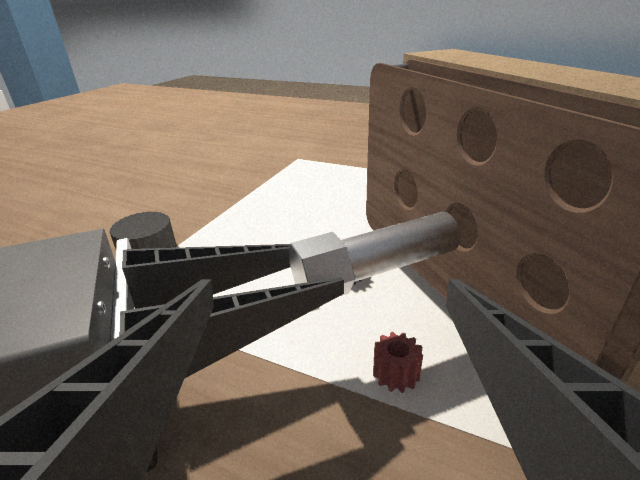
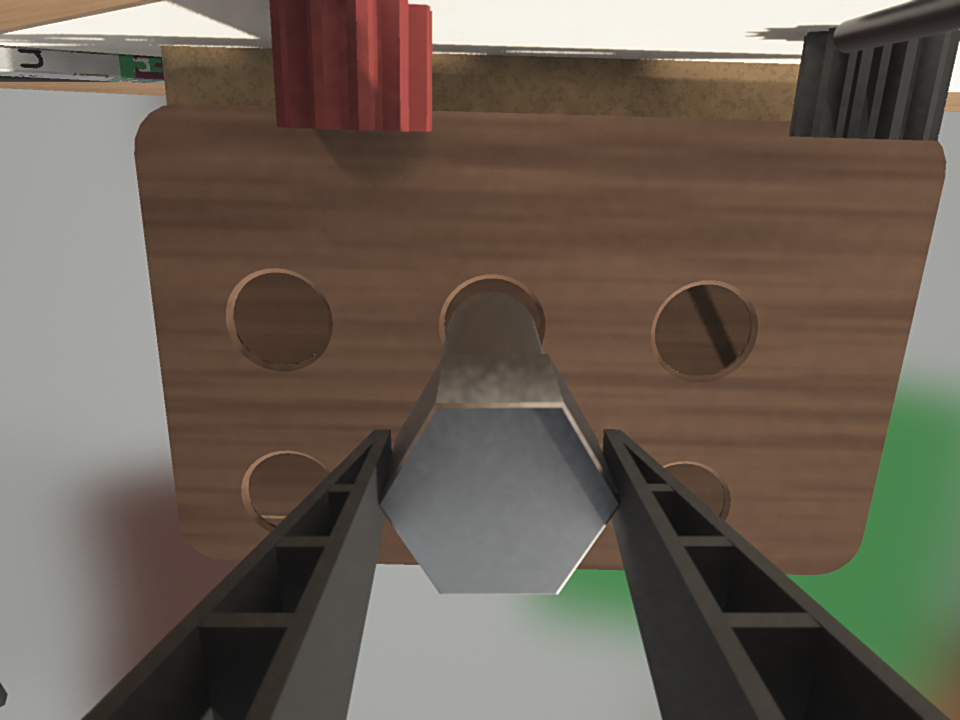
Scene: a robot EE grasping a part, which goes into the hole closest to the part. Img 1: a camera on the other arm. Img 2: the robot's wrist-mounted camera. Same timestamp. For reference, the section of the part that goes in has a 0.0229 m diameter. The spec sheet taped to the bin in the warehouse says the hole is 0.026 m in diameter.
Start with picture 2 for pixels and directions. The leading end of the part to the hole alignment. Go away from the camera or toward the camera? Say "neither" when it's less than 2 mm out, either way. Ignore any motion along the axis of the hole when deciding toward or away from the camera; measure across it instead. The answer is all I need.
neither
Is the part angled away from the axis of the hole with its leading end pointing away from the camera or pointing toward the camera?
away
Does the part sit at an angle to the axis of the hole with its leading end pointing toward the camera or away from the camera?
away
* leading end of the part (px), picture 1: (446, 231)
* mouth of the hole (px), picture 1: (459, 227)
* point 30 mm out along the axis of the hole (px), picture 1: (415, 239)
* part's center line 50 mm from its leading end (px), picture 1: (367, 254)
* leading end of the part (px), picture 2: (491, 335)
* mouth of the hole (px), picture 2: (492, 326)
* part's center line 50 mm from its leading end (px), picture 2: (494, 404)
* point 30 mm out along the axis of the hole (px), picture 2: (493, 362)
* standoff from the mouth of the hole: 9.2 mm
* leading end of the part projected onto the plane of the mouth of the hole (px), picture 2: (491, 326)
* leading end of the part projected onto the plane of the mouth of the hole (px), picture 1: (460, 227)
